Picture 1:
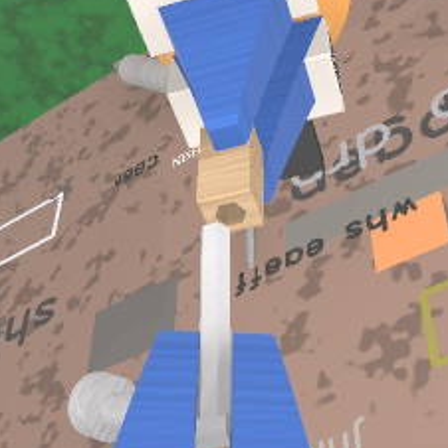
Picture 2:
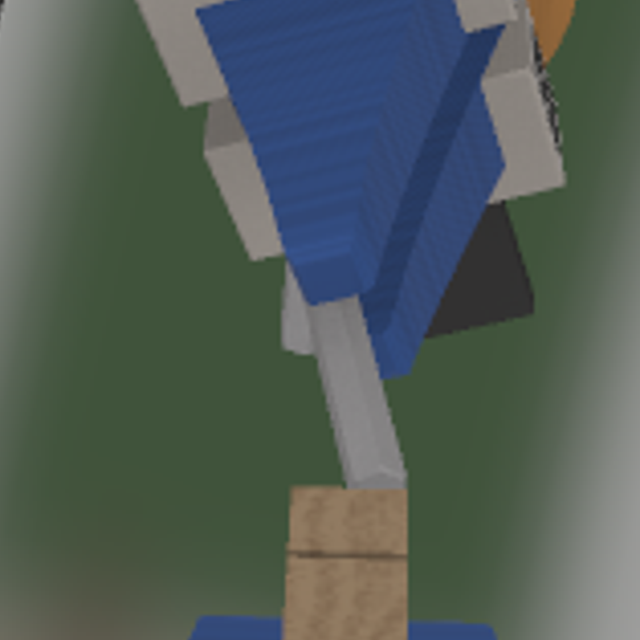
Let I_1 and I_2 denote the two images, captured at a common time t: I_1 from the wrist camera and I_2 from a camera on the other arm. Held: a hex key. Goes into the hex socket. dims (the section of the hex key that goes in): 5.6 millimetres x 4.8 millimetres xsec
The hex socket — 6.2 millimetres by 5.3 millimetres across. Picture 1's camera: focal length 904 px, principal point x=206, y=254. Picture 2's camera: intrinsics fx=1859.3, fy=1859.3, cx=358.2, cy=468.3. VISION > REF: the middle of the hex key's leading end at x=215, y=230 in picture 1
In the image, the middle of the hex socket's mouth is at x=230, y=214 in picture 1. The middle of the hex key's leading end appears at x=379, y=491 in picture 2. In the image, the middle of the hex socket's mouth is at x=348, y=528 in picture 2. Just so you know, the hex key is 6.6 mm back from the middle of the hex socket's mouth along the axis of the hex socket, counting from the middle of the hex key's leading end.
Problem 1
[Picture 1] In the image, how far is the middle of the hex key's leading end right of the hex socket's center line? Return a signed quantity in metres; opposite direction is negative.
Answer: -0.003
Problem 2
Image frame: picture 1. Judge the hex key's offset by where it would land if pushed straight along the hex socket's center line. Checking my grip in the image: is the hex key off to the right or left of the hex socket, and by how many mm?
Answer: Left, 3 mm
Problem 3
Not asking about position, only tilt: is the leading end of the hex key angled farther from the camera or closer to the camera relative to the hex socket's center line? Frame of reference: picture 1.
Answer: closer
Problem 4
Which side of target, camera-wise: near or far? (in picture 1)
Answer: Near.
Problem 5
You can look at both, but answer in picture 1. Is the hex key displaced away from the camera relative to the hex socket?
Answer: No
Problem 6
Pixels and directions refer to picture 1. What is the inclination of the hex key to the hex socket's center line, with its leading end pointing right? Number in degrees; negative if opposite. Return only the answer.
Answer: -1
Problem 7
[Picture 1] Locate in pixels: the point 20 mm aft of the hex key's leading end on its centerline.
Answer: x=214, y=324
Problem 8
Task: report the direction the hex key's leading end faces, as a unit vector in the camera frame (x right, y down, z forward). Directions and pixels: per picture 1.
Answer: [0.01, -0.81, 0.58]
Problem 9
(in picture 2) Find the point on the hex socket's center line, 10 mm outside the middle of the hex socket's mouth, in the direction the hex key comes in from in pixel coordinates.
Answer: x=350, y=447
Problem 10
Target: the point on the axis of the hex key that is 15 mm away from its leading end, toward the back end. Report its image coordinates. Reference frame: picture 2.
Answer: x=351, y=384
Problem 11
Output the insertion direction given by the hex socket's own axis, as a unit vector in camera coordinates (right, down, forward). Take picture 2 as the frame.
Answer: [-0.02, 0.70, -0.72]
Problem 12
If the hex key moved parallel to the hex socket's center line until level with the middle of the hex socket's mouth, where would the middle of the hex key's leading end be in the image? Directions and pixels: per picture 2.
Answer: x=378, y=545
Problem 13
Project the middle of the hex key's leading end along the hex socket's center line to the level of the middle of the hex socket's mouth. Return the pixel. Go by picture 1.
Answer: x=216, y=206
